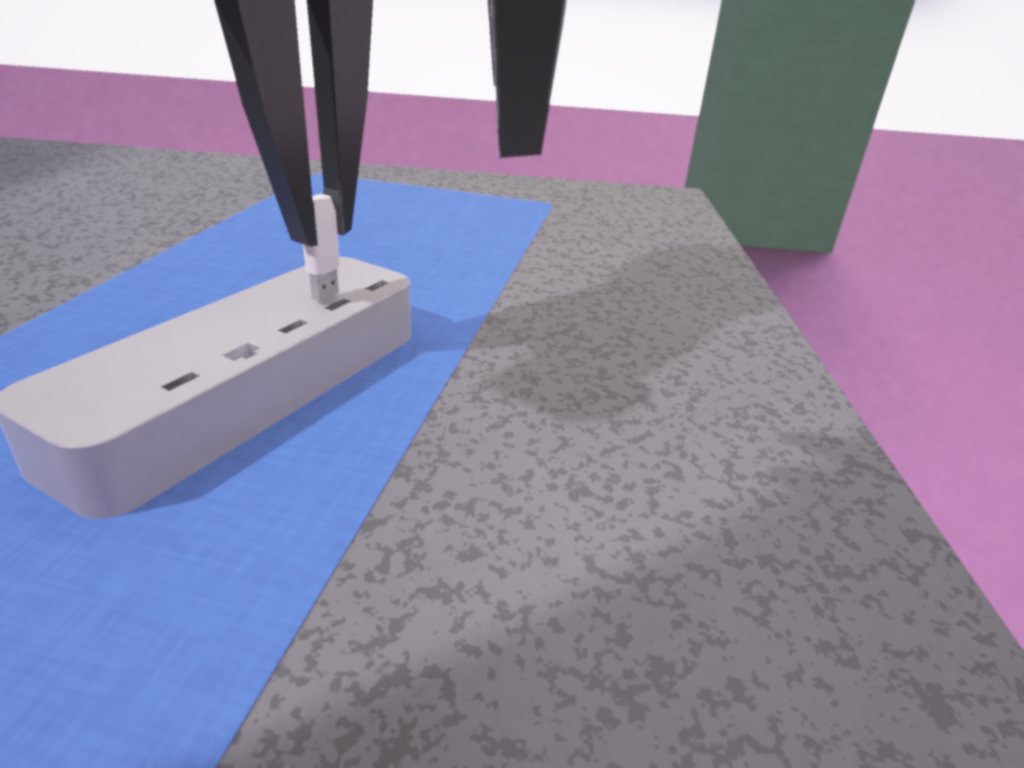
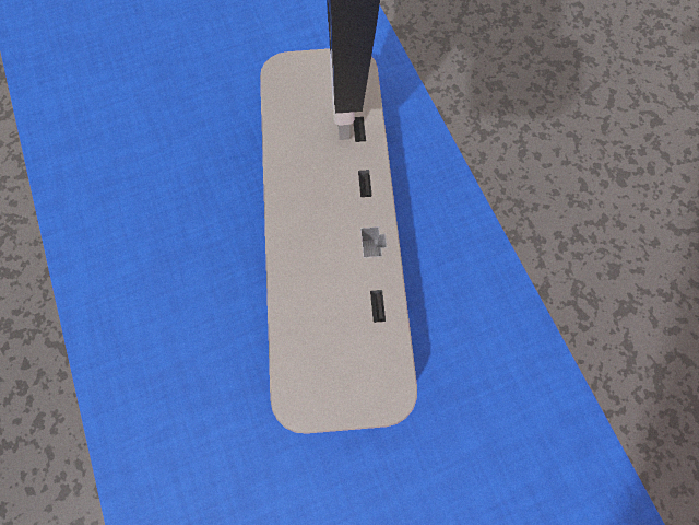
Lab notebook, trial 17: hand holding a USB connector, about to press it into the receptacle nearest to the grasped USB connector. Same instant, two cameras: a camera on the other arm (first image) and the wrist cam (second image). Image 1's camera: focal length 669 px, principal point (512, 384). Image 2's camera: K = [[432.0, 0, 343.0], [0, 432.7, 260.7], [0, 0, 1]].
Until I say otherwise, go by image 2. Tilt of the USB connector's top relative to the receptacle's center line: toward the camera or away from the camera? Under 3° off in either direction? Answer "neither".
neither
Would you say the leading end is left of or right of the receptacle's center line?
left
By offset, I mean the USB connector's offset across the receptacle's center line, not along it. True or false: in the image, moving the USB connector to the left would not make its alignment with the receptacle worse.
False
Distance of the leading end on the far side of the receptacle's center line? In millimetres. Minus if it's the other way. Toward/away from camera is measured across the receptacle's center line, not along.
-0.6
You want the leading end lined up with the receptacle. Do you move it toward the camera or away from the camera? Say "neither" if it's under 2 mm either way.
neither
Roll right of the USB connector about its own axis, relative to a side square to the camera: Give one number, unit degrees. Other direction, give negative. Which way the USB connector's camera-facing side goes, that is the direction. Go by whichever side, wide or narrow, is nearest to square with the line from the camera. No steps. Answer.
+4
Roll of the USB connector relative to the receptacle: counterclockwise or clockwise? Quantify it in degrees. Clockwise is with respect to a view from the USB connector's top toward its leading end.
0°
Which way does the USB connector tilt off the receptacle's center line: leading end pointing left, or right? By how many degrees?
0°
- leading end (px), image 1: (325, 295)
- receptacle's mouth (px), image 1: (338, 304)
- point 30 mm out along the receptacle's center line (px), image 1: (332, 236)
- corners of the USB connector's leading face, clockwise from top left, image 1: (311, 299), (331, 289), (339, 292), (319, 301)
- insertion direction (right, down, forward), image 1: [-0.06, 0.85, 0.53]
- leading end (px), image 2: (343, 127)
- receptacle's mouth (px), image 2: (359, 129)
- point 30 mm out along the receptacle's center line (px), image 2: (361, 81)
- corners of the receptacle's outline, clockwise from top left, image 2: (352, 117), (363, 116), (366, 141), (355, 142)
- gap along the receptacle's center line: 2.1 mm
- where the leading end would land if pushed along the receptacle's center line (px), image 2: (343, 130)
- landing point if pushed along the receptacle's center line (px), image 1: (326, 300)
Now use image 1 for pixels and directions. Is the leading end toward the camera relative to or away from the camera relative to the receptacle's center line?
away
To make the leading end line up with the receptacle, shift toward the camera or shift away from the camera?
toward
